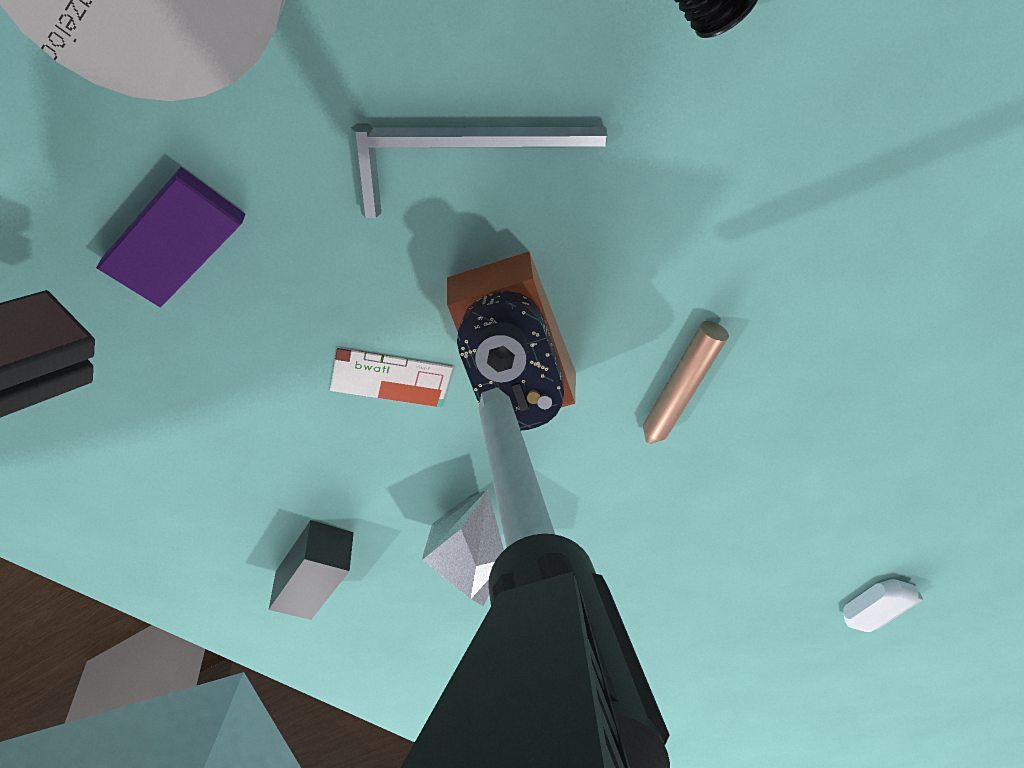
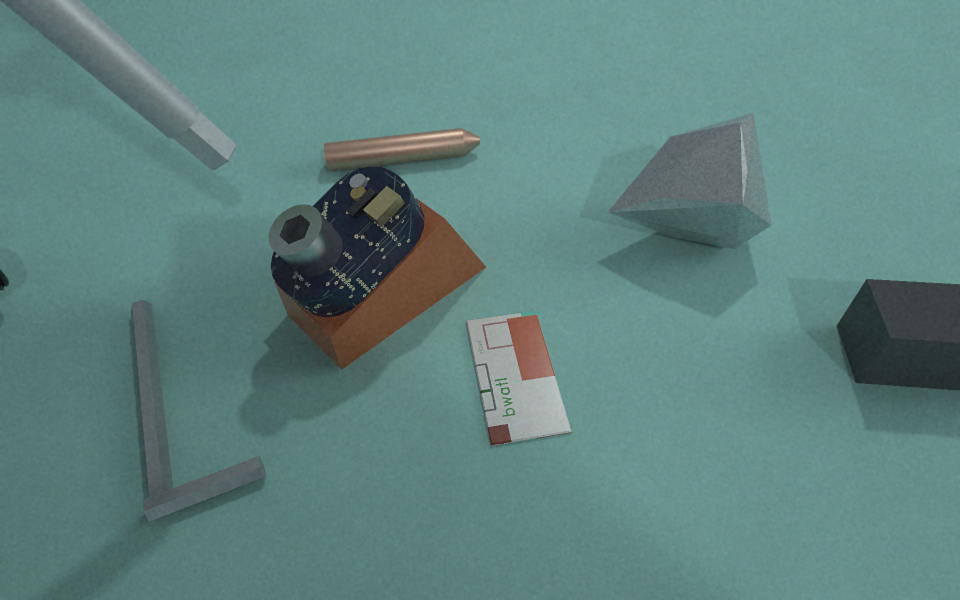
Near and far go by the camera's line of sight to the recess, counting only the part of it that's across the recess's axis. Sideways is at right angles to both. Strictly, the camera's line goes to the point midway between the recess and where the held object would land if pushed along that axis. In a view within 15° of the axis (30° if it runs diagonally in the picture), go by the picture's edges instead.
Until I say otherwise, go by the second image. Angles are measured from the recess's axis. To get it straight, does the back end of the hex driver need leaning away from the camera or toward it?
Toward the camera
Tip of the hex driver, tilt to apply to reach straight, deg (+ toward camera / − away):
-11°
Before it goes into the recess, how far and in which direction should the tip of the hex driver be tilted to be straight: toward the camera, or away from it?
11° away from the camera
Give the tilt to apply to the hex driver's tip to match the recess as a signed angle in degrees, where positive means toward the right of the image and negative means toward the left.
-5°
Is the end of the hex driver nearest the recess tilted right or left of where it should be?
right
